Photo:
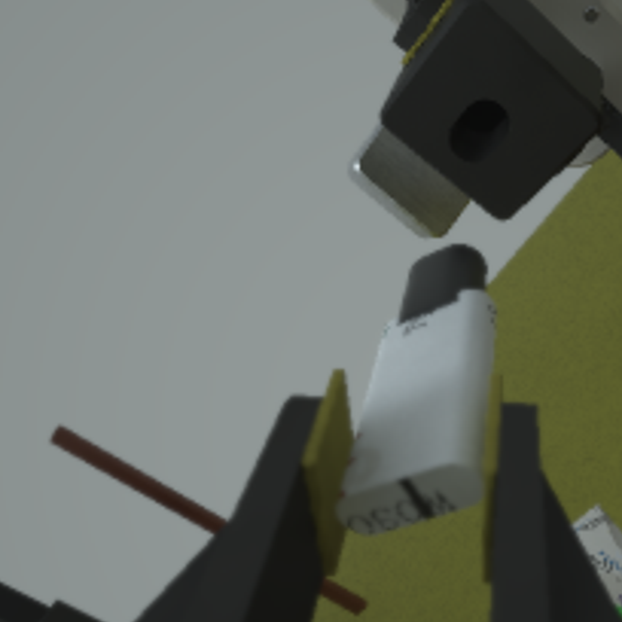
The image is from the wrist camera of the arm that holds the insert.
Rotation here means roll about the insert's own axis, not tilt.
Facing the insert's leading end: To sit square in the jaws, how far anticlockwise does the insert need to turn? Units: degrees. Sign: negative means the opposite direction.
25.9

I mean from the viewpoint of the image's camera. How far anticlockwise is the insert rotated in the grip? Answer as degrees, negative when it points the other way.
25.9
